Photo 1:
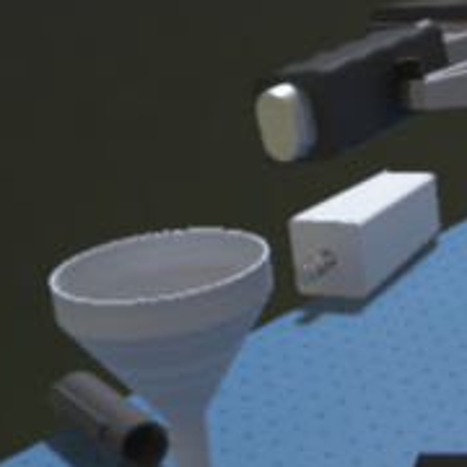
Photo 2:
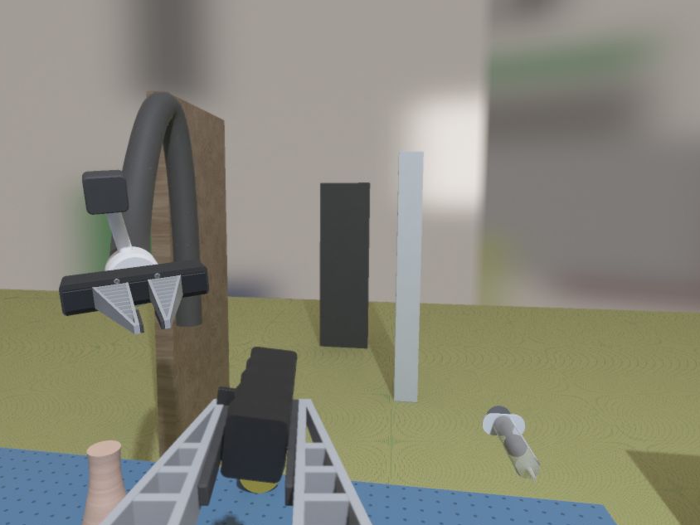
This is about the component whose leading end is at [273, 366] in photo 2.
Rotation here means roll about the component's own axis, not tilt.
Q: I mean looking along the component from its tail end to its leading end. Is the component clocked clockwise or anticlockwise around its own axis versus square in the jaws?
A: clockwise

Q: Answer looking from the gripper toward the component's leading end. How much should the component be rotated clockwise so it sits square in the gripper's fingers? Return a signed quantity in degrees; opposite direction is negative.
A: -7
